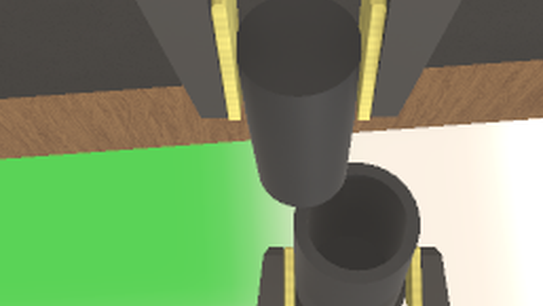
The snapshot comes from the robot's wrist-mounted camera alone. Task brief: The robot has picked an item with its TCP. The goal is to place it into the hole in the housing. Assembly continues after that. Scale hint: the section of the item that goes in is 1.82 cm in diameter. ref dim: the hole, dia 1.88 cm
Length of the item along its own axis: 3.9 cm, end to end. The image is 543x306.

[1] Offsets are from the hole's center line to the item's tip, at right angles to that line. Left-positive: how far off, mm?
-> 10.8 mm

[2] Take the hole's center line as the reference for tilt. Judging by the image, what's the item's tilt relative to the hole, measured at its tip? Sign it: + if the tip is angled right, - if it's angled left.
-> 2°

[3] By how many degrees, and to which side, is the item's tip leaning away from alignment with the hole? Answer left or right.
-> 2 degrees, right

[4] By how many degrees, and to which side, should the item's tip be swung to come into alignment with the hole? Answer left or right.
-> 2 degrees, left

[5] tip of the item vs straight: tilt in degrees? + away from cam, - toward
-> -7°

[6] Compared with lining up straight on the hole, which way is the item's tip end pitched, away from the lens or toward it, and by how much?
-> Toward the lens, 7°

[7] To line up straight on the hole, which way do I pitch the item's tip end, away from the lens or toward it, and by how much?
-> Away from the lens, 7°

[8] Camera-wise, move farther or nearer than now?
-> Nearer

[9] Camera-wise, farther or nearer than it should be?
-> Farther
